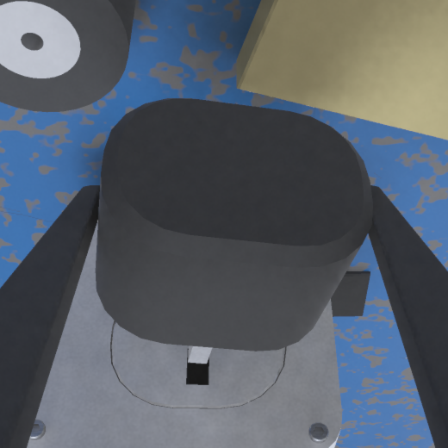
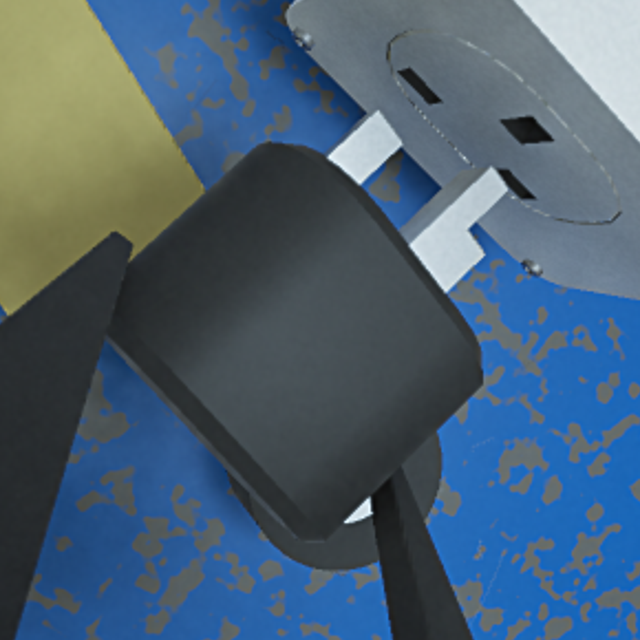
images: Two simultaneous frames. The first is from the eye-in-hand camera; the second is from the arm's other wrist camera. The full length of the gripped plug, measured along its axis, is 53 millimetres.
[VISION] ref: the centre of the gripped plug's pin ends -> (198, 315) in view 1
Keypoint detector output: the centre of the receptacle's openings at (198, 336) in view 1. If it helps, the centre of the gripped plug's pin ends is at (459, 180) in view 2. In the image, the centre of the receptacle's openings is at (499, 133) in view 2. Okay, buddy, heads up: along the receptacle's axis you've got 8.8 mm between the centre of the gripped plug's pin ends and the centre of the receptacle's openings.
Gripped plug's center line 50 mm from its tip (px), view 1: (240, 177)
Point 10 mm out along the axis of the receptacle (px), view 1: (198, 314)
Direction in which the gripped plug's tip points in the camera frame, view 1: [-0.17, 0.58, 0.80]
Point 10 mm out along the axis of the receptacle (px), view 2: (455, 187)
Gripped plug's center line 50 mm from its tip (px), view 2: (208, 418)
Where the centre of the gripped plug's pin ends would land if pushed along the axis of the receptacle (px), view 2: (497, 133)
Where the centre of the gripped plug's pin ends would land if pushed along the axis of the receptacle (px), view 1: (198, 335)
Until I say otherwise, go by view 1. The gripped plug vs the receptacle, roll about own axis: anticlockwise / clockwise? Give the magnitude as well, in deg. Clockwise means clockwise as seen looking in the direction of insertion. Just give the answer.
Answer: 0°
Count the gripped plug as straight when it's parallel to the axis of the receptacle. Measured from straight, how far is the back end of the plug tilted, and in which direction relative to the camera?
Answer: 4°, toward the camera
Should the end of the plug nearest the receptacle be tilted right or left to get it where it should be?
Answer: right
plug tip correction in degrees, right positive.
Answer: 9
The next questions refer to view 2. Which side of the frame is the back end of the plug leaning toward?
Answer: Left
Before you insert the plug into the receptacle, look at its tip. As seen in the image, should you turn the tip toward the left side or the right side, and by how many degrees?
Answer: The left side, 7 degrees
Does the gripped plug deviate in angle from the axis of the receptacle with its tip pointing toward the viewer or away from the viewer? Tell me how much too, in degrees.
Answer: Away, 6°
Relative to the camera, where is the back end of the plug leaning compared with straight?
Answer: Toward the camera
